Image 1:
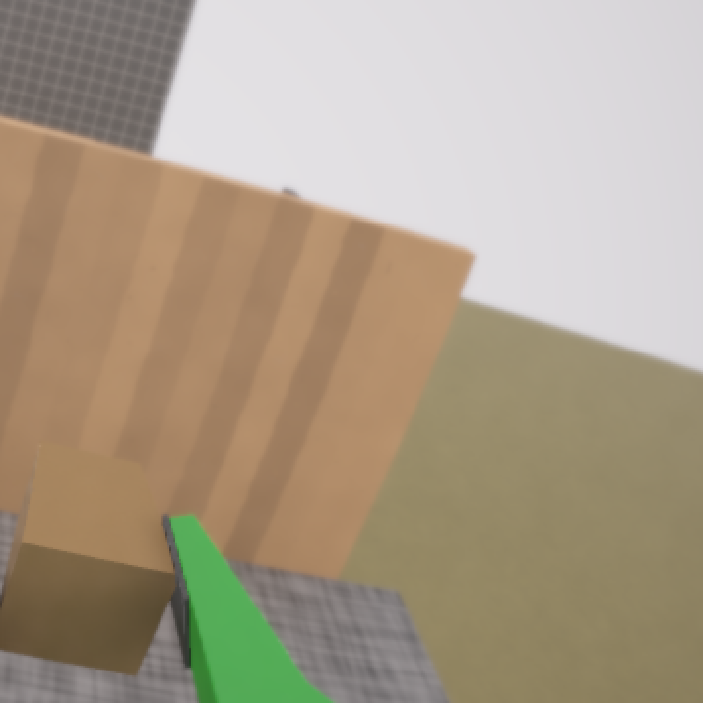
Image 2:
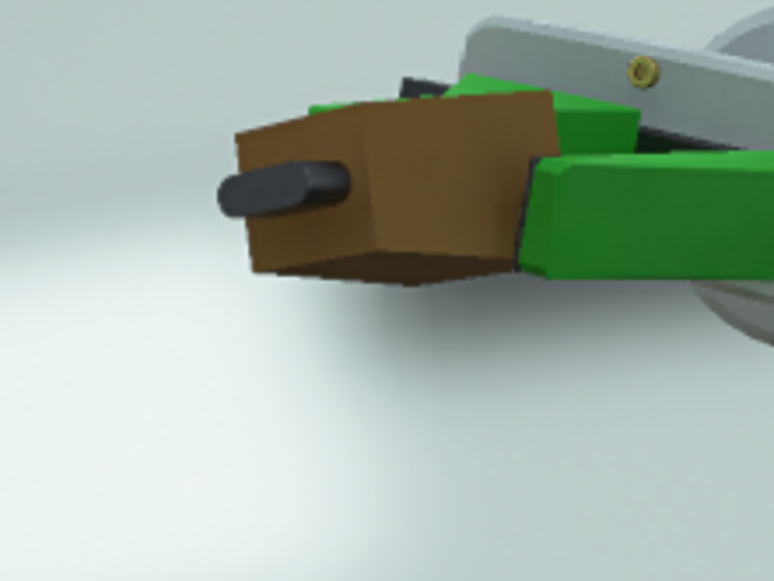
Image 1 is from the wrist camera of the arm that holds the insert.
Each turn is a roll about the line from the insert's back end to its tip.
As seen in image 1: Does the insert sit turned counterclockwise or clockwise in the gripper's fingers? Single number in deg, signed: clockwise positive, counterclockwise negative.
21
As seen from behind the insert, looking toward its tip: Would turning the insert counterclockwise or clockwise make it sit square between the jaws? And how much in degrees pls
counterclockwise, 21 degrees
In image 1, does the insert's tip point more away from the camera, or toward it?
away
